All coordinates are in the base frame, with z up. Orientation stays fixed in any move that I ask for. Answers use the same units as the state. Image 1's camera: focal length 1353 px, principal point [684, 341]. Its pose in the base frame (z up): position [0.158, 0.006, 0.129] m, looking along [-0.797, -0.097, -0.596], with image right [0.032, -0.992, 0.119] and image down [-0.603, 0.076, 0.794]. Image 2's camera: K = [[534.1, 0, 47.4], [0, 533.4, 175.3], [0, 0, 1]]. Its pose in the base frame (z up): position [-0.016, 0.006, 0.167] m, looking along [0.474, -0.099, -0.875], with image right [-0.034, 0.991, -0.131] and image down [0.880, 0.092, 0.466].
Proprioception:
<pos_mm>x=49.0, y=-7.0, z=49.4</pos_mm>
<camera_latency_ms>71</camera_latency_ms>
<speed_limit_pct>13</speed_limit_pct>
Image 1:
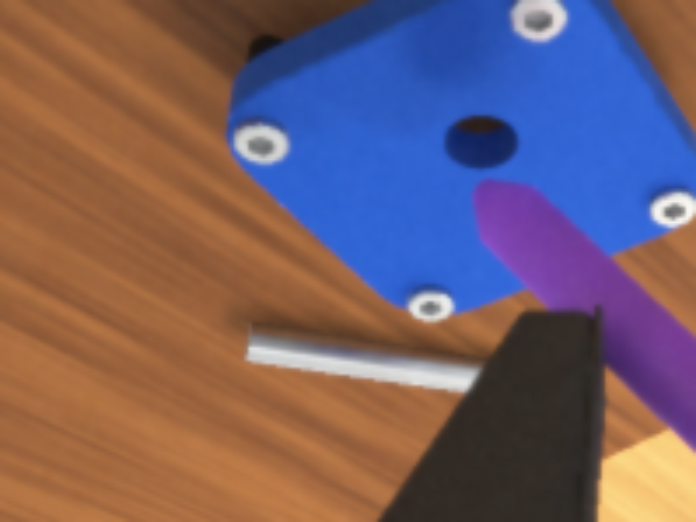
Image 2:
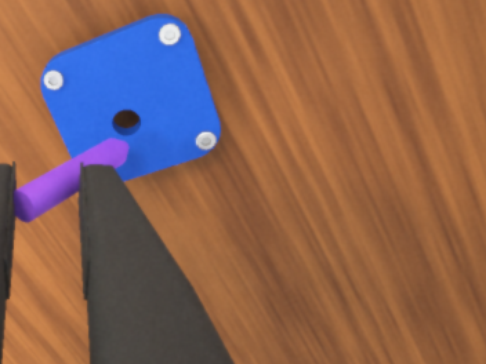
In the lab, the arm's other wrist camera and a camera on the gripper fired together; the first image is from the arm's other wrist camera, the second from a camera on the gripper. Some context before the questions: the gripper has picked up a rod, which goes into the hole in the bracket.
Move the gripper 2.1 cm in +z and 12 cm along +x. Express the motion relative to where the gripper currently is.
x=120.0, y=0.0, z=21.0
